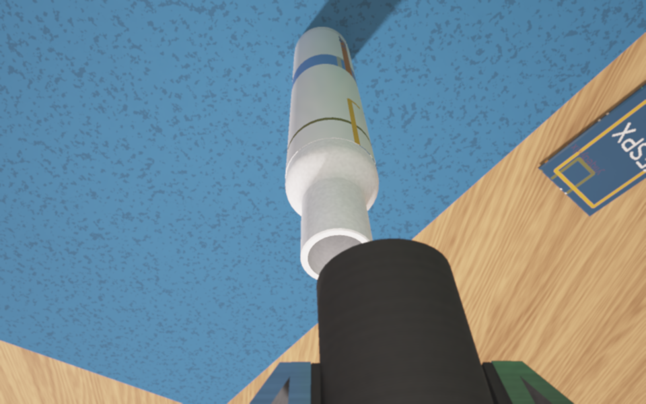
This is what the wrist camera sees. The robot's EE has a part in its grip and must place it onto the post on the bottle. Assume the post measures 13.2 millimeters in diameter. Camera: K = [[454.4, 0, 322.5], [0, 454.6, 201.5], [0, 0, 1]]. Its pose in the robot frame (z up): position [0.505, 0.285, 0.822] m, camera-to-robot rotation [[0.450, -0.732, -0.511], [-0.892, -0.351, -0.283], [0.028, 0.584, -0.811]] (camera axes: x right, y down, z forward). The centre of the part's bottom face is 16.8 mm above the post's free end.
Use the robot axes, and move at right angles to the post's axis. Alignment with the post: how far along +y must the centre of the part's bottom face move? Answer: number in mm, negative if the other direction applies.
-1
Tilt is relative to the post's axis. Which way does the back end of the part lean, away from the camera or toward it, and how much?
Away from the camera, 8 degrees.
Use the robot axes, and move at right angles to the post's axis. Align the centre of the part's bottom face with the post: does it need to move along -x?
Yes
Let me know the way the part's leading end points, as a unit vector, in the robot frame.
[0.12, 0.08, -0.99]
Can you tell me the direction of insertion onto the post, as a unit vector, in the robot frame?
[0.00, 0.00, -1.00]
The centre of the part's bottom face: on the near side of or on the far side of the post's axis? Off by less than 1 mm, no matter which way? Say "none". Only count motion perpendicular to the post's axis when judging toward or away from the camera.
Near side
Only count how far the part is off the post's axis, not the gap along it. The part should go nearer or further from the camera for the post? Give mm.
Further, 10 mm.
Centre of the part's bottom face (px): (383, 281)
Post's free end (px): (337, 258)
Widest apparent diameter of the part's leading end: 135 px
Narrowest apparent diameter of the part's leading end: 80 px
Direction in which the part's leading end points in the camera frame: [-0.05, -0.69, 0.72]
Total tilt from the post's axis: 8°
